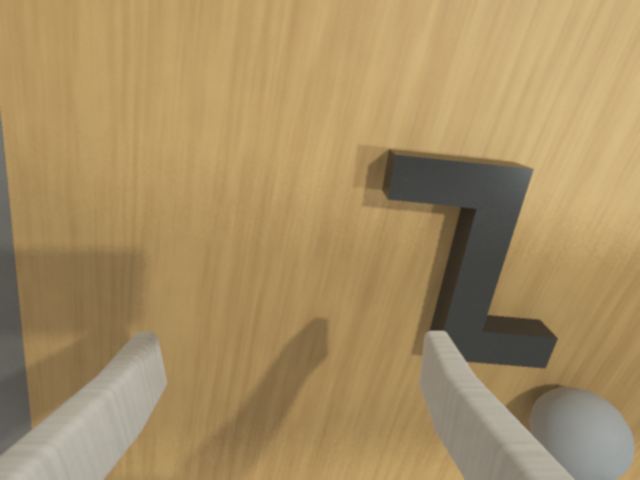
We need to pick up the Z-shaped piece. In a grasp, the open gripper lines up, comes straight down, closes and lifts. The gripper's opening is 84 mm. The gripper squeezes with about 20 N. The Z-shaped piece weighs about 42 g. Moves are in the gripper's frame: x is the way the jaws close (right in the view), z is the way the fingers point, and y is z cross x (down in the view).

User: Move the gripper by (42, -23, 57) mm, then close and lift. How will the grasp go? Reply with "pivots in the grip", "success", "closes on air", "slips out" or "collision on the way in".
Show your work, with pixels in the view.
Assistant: Open fingertips: (299, 231) and (488, 230)
Their height above the table: 6 mm
Way in: a finger hits the Z-shaped piece at (503, 262).
Answer: collision on the way in

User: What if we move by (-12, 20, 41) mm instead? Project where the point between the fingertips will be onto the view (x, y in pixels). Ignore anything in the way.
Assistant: (272, 334)

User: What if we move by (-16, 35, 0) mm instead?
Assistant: (250, 439)

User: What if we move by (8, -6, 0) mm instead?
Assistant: (315, 345)

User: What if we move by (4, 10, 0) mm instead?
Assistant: (303, 384)

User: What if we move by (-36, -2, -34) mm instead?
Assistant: (127, 448)

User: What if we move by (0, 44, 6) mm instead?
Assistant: (296, 442)

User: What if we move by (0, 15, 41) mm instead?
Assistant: (299, 324)

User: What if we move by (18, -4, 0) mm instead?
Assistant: (347, 350)
